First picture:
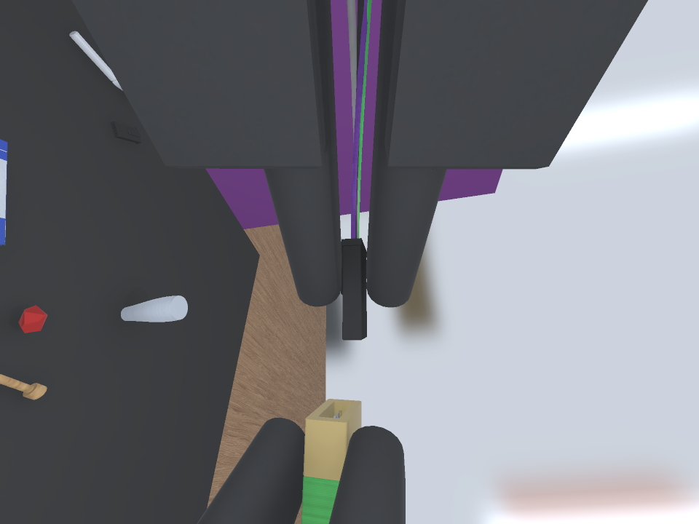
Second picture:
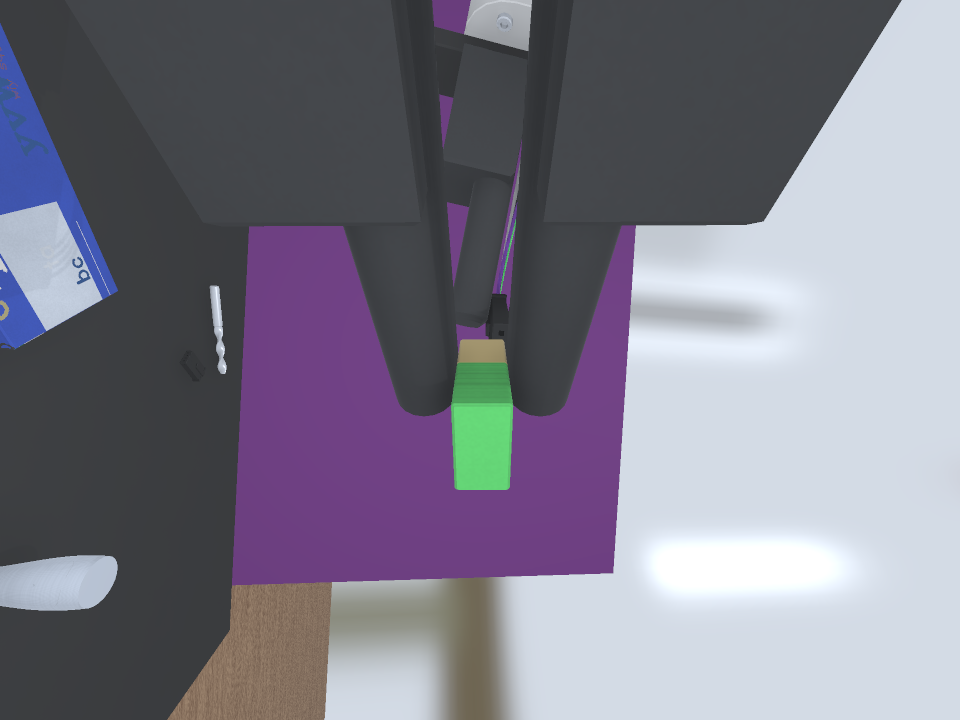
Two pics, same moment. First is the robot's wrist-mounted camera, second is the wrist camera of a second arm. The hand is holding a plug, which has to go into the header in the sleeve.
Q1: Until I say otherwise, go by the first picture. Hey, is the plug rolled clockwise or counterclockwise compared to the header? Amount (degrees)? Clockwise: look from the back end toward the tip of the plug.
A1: 4 degrees counterclockwise

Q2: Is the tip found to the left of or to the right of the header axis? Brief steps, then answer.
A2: Tip at [355, 338], header at [336, 408]
Gap along the axis ≈ 19.5 mm
Pushed straight in, it lands at [355, 410]
Its miss has a component of 19.1 px right
Scale that way ≈ 3.51 px/mm
Offset = 19.1 / 3.51 = 5.4 mm
=> Right

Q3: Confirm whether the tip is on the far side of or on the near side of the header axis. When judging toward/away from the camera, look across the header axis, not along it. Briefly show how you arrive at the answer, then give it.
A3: The first picture: tip at [355, 338], header at [336, 408]
The second picture: tip at [500, 346], header at [482, 376]
Let g be the gap along the axis, d the offset away from the first picture's camera, and s the offset to the right in the first picture
s ≈ 5.4 mm
In the first picture it looks 18.5 mm out along the axis: 0.97 g + 0.26 d - 0.01 s = 18.5
In the second picture it looks 9.0 mm out along the axis: 0.47 g - 0.86 d - 0.21 s = 9.0
Solving: g = 19.4 mm, d = -1.2 mm
=> Near side

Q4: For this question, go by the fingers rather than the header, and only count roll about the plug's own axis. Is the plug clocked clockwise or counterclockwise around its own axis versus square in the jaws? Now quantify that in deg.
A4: 8 degrees clockwise
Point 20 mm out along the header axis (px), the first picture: [337, 336]
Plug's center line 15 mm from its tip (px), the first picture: [355, 288]
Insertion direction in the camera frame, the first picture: [-0.01, 0.97, -0.23]
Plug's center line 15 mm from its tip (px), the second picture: [498, 328]
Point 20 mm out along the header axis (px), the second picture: [482, 345]
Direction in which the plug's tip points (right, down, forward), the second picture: [0.00, 0.45, -0.89]
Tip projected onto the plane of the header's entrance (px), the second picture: [503, 376]

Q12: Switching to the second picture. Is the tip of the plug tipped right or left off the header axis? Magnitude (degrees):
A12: 0 degrees
